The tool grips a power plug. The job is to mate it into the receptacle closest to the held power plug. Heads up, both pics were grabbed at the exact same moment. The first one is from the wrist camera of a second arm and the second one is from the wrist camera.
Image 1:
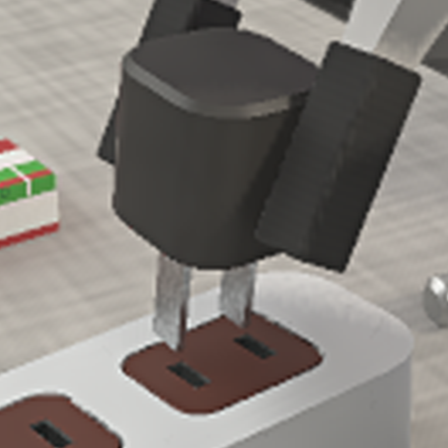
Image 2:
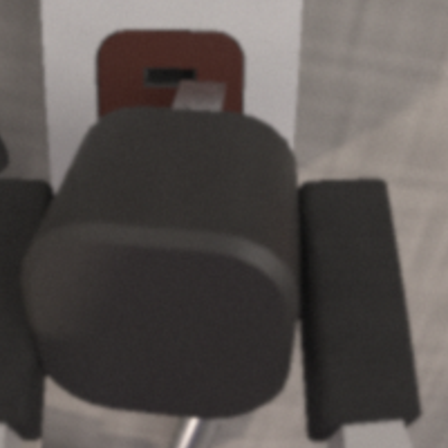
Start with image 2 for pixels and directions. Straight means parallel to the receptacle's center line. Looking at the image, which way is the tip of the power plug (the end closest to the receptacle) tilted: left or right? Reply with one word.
right
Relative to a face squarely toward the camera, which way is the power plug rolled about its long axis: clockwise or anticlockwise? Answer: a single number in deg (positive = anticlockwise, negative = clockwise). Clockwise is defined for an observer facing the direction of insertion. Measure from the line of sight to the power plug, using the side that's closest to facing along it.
9
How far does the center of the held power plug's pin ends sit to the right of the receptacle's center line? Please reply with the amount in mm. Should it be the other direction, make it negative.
4.8
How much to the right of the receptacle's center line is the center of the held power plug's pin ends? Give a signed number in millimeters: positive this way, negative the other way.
4.8
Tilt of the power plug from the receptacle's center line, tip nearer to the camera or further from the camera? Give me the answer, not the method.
nearer
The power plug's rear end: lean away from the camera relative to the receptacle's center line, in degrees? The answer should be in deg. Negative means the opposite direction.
4
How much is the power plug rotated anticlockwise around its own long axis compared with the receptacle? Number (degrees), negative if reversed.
0
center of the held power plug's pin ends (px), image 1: (201, 331)
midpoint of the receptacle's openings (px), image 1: (222, 360)
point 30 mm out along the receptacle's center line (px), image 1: (215, 181)
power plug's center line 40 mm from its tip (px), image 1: (224, 92)
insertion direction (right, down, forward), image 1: [0.04, 0.88, 0.47]
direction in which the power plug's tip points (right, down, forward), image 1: [-0.08, 0.86, 0.51]
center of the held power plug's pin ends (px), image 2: (202, 124)
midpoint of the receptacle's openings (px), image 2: (169, 116)
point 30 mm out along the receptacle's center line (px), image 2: (162, 222)
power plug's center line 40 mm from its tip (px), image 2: (162, 311)
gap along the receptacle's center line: 3.1 mm
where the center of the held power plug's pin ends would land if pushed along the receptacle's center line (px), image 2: (202, 115)
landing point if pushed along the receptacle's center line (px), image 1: (202, 348)
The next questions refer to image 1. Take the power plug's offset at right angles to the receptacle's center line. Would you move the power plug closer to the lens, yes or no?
Yes
